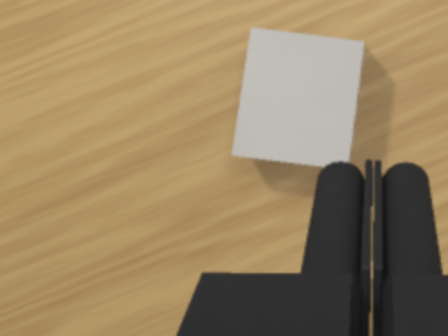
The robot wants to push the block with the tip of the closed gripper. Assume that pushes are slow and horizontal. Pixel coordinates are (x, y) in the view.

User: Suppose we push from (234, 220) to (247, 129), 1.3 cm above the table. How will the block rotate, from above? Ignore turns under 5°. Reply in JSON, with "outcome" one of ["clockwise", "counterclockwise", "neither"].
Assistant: {"outcome": "clockwise"}
